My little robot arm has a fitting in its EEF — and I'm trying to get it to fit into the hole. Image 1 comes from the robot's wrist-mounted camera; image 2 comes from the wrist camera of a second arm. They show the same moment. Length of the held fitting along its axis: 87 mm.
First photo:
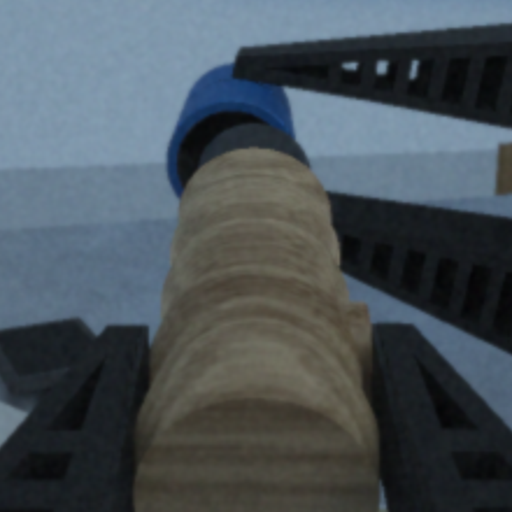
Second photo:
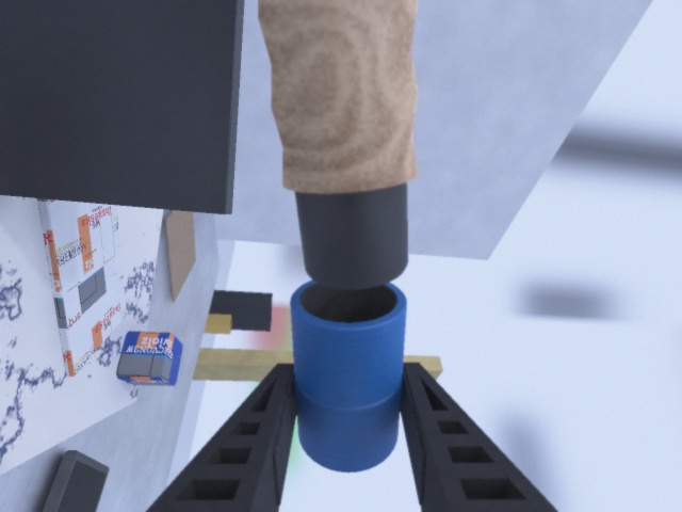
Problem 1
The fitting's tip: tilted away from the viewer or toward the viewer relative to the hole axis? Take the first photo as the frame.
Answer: Toward
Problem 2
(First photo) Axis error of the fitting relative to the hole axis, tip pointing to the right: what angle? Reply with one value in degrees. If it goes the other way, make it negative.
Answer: -1
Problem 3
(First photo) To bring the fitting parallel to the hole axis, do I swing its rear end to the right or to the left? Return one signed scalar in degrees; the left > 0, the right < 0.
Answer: 1
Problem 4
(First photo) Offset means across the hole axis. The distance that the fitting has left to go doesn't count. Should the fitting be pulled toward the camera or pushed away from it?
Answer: pushed
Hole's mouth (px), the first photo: (232, 164)
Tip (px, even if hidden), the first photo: (254, 175)
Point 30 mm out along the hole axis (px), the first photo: (227, 214)
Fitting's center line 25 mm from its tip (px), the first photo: (254, 230)
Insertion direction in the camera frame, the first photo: [0.03, -0.22, 0.97]
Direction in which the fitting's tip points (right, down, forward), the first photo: [0.02, -0.30, 0.95]
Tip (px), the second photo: (356, 266)
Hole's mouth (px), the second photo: (348, 296)
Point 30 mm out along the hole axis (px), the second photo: (348, 178)
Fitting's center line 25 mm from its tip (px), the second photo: (348, 156)
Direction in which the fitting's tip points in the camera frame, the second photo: [0.08, 0.92, 0.38]
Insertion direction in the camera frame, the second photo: [0.00, 0.93, 0.37]
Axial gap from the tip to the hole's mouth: 10.4 mm
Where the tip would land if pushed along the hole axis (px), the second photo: (356, 305)
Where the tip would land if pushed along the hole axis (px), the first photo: (254, 160)
